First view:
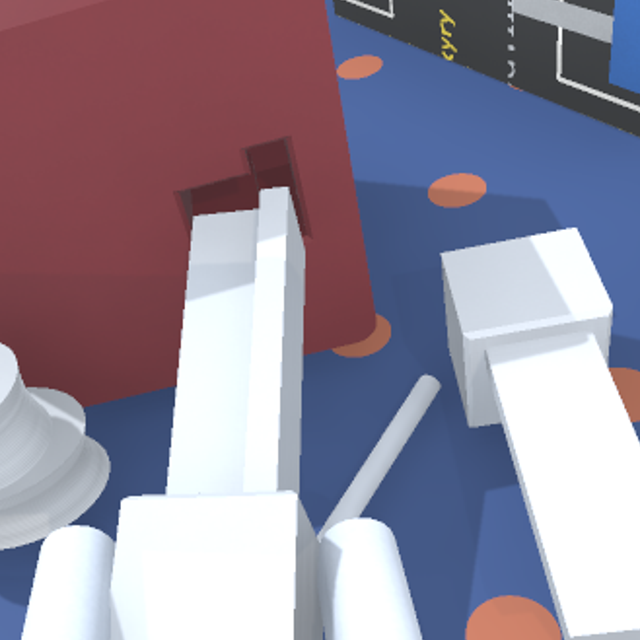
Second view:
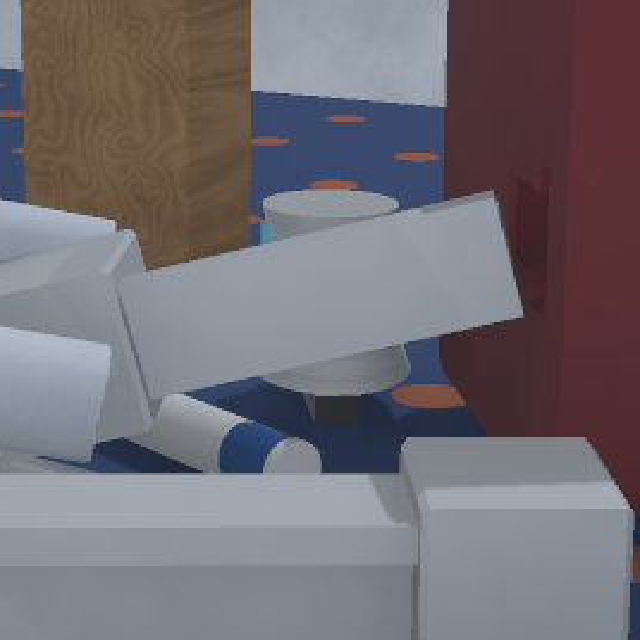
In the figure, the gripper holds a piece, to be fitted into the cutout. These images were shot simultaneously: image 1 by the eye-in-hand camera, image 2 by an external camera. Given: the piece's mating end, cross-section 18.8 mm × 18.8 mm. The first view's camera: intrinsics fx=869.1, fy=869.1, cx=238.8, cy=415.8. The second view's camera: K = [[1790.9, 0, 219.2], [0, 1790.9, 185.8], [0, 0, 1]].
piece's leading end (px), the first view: [247, 225]
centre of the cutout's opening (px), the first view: [242, 206]
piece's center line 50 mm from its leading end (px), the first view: [232, 470]
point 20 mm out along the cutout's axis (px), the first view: [252, 269]
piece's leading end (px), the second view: [506, 241]
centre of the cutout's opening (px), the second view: [527, 225]
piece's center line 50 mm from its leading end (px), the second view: [196, 313]
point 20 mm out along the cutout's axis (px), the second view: [399, 228]
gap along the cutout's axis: 3 mm
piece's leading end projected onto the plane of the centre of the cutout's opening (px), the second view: [527, 240]
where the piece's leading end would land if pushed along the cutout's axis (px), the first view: [246, 216]

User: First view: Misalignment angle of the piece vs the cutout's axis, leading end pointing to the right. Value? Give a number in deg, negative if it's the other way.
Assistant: 10.4

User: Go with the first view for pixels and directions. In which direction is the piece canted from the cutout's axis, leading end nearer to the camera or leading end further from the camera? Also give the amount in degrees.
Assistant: nearer, 16.4 degrees

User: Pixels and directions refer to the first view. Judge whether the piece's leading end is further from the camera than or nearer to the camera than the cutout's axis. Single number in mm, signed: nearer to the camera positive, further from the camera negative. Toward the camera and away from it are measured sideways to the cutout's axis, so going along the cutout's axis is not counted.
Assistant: -2

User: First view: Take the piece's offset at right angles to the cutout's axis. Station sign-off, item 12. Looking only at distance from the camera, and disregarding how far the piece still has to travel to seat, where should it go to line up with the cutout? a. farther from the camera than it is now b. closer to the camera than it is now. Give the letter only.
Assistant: b

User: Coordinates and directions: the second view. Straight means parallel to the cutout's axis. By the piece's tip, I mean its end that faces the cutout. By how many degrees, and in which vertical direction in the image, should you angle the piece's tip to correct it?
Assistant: 12.0° down
